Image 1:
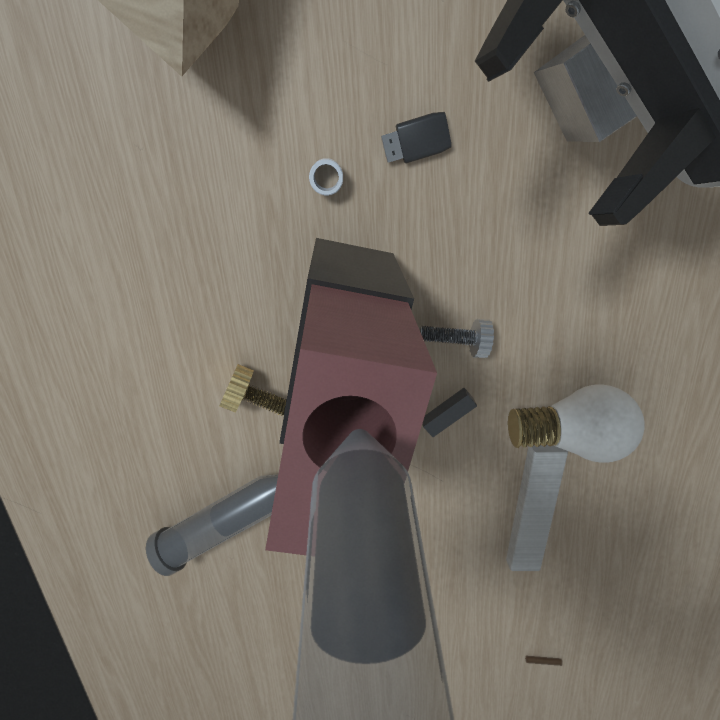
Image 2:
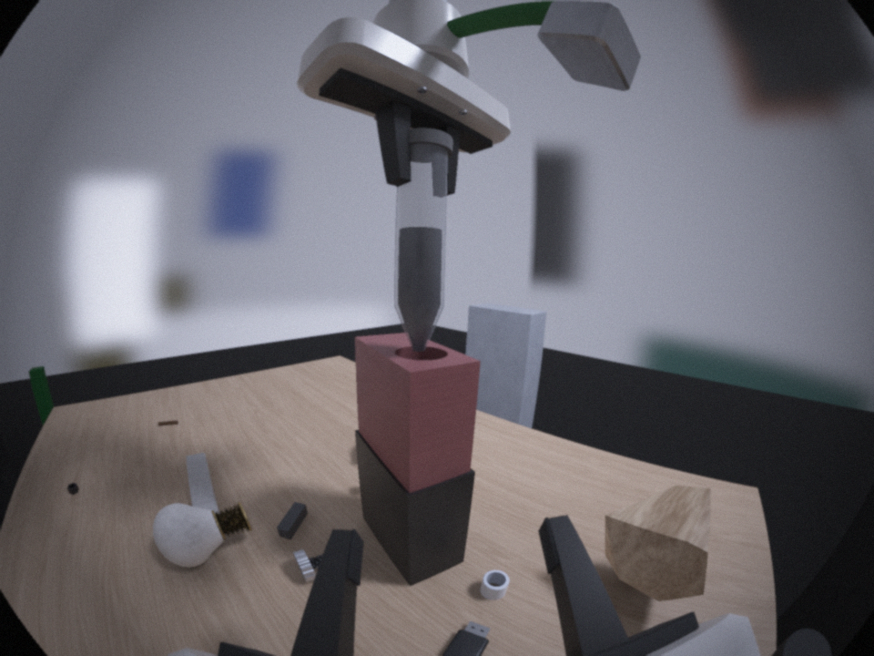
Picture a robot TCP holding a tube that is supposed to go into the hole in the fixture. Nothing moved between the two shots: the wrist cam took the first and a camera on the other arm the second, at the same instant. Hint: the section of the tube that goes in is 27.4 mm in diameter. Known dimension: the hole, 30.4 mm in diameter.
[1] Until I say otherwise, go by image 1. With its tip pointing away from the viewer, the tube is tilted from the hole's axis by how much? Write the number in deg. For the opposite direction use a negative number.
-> -2
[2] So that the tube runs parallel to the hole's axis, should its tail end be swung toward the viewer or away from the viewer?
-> toward
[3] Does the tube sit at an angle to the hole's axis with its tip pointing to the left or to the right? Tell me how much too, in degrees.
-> 1° right
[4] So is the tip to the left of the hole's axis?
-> no
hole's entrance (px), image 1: x=349, y=437
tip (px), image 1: x=359, y=438
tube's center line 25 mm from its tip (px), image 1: x=362, y=491
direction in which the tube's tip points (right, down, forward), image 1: [-0.03, -0.44, 0.90]
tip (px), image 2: x=418, y=350
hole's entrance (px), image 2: x=421, y=352
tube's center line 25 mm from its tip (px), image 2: x=419, y=305
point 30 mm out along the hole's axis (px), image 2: x=423, y=299
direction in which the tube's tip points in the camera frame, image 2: [-0.02, 0.99, 0.14]
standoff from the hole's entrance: 2.2 mm
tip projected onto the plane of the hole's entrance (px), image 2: x=418, y=354
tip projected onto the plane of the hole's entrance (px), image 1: x=359, y=434
